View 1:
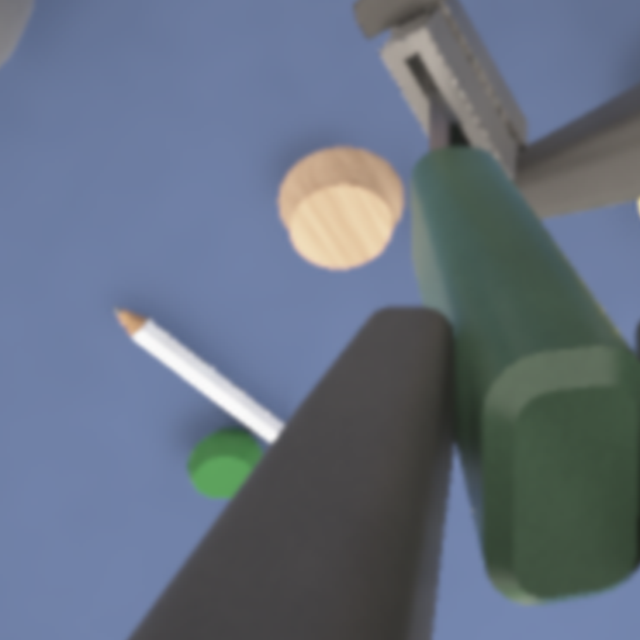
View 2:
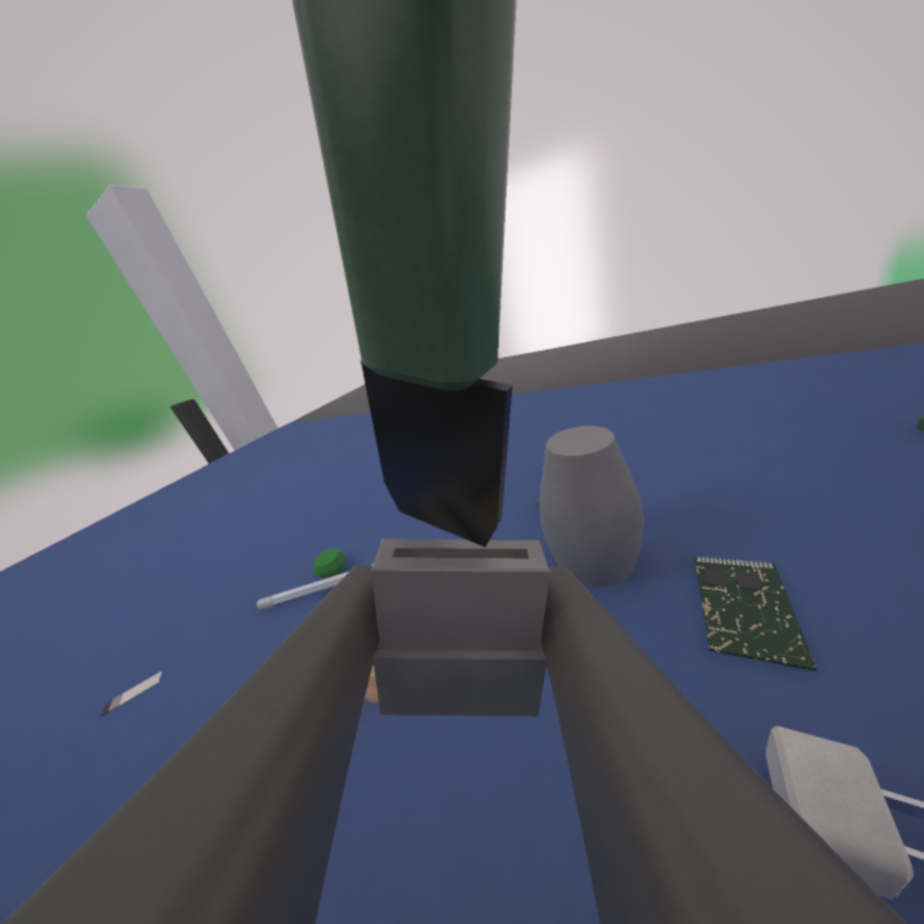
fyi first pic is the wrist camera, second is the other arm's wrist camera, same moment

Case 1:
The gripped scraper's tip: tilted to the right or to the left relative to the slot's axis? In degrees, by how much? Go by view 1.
Left, 10°
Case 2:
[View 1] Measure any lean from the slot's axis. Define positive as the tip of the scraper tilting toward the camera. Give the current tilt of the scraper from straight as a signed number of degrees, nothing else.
-9
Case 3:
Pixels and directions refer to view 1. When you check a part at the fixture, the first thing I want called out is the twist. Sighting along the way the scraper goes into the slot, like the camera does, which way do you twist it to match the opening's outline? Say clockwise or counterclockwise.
counterclockwise
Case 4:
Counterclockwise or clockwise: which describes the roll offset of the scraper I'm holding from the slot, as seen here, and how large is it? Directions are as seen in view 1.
Clockwise, 29°.
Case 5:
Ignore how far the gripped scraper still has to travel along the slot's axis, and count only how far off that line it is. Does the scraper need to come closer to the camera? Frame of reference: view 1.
Yes.
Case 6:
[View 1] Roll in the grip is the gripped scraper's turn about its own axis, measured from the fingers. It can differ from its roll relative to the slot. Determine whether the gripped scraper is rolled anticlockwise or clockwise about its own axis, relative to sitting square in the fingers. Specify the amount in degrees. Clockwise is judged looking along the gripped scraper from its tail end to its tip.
0°
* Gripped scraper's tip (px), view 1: (431, 155)
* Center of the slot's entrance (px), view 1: (447, 118)
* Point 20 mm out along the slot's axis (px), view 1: (435, 154)
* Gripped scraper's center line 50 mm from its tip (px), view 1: (470, 244)
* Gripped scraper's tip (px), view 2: (441, 527)
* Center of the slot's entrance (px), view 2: (460, 553)
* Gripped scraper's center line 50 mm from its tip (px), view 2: (421, 253)
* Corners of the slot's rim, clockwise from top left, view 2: (394, 547), (526, 548), (529, 558), (391, 557)
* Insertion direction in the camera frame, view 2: [-0.01, 0.92, 0.40]
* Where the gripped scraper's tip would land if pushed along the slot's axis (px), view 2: (441, 537)
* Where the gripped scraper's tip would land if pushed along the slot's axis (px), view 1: (433, 151)
